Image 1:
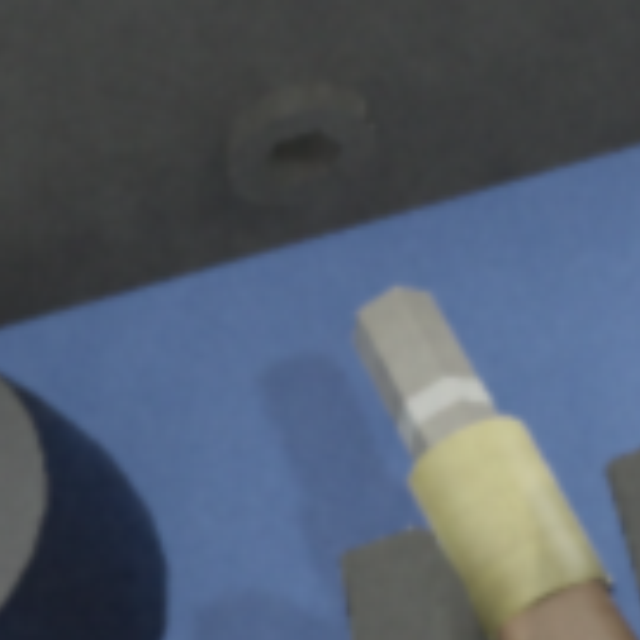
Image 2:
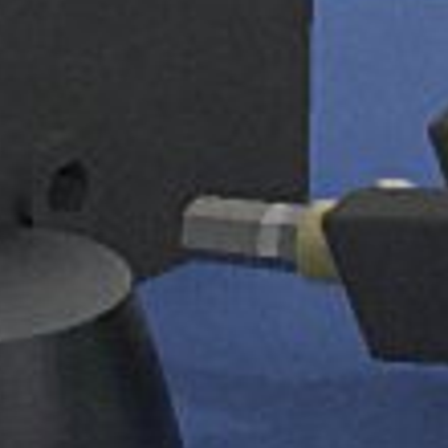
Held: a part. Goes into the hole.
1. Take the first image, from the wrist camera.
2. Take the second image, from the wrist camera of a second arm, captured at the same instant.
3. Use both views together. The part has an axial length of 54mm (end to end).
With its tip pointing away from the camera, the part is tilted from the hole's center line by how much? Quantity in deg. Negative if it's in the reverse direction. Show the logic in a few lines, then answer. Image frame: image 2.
If it were straight, the part would be seen about 53° from end-on
It's seen about 60° from end-on
Its back end leans 60 - 53 = 7° further from the camera, so its tip points nearer to the camera
=> -7
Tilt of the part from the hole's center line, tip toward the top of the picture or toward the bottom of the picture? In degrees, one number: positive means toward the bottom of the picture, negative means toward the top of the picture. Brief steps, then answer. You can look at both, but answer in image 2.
Tip at (195, 228)
10 mm back along its center line: (260, 235)
If it were straight, that would be at (253, 245)
The difference has a component of 10.9 px toward the top of the picture
At about 7.51 px/mm, that's 10.9 / 7.51 = 1.5 mm
Its back end leans asin(1.5 / 10) = 9° that way, so its tip points toward the bottom of the picture
=> 9
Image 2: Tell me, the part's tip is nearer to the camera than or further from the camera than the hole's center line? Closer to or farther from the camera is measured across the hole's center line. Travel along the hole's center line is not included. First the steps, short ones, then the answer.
Image 2: tip at (195, 228), hole at (68, 190)
Image 1: tip at (388, 315), hole at (300, 159)
Let g be the gap along the axis, d the offset away from image 2's camera, and s the offset downward in image 2
s ≈ 0.3 mm
In image 2 it looks 18.0 mm out along the axis: 0.76 g + 0.65 d = 18.0
In image 1 it looks 4.2 mm across the axis (right is positive): 0.88 d - 0.48 s = 4.2
Solving: g = 19.5 mm, d = 4.9 mm
=> further
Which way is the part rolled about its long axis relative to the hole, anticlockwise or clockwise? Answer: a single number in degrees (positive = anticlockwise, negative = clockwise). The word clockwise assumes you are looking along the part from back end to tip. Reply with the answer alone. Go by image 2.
15
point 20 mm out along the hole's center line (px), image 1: (345, 319)
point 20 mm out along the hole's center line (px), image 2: (178, 221)
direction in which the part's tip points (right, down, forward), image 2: [-0.86, -0.12, 0.50]
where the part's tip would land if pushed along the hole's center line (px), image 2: (90, 199)
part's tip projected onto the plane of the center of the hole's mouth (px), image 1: (344, 160)
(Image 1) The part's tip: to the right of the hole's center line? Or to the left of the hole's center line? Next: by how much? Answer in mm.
right, 4.2 mm
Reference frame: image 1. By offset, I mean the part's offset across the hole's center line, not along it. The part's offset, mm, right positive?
4.2 mm
